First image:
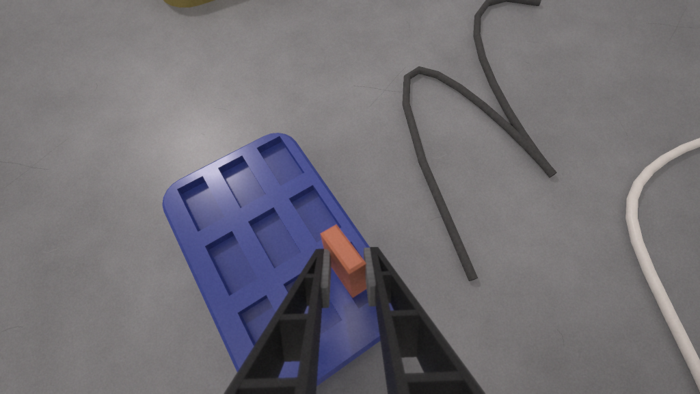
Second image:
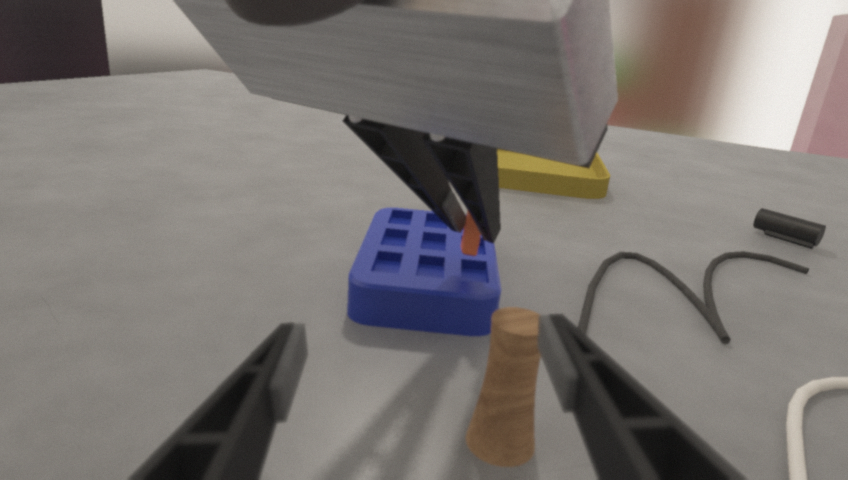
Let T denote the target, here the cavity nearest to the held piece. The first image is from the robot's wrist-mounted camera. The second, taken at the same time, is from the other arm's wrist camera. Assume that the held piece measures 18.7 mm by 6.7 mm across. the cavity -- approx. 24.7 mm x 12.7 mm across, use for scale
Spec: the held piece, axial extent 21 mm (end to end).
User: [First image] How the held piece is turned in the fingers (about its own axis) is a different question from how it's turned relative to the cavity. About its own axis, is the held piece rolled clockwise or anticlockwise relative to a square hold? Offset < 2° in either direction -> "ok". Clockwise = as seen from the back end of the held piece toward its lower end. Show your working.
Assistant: Across its lower end, its midline runs from [341, 278] to [351, 271]
Square in the fingers, that would run from [340, 275] to [352, 274]
So it's rolled about 31° anticlockwise
=> anticlockwise
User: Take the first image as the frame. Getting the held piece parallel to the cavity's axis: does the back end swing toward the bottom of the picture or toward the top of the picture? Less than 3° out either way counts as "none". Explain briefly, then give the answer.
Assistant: Lower end at [346, 274]
20 mm back along its center line: [342, 248]
If it were straight, that would be at [345, 261]
The difference has a component of 13.4 px toward the top of the picture
At about 2.92 px/mm, that's 13.4 / 2.92 = 4.6 mm
Its back end leans asin(4.6 / 20) = 13° that way, so its lower end points toward the bottom of the picture
=> down
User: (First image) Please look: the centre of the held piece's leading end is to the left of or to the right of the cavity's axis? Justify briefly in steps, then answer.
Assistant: Lower end at [346, 274], cavity at [354, 273]
Gap along the axis ≈ 8.8 mm
Pushed straight in, it lands at [346, 279]
Its miss has a component of 8.0 px to the left
Scale that way ≈ 2.44 px/mm
Offset = 8.0 / 2.44 = 3.3 mm
=> left
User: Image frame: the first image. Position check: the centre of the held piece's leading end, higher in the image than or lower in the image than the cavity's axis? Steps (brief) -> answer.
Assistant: Lower end at [346, 274], cavity at [354, 273]
Gap along the axis ≈ 8.8 mm
Pushed straight in, it lands at [346, 279]
Its miss has a component of 5.6 px toward the bottom of the picture
Scale that way ≈ 2.45 px/mm
Offset = 5.6 / 2.45 = 2.3 mm
=> lower
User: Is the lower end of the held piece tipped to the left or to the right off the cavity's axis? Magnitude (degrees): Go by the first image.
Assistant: right, 3°
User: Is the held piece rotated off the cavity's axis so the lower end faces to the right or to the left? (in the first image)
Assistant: right
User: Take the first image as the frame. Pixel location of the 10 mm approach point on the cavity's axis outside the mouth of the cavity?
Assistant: [355, 268]
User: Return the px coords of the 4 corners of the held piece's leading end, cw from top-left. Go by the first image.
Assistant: [329, 261], [340, 255], [364, 288], [353, 295]
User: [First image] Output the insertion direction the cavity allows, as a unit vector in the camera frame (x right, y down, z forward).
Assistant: [0.01, 0.41, 0.91]
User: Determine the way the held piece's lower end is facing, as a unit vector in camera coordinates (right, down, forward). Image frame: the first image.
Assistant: [0.06, 0.61, 0.79]
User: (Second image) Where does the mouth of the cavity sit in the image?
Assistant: [474, 270]
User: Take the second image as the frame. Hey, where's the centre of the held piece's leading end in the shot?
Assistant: [468, 252]
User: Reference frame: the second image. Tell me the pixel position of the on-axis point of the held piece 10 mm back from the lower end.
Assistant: [472, 231]
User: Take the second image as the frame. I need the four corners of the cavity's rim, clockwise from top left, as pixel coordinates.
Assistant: [460, 258], [486, 261], [489, 283], [461, 280]
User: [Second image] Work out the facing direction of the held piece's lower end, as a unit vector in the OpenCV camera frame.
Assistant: [-0.17, 0.97, 0.15]
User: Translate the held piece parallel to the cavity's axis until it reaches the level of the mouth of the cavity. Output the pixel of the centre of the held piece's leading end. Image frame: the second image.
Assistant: [465, 269]
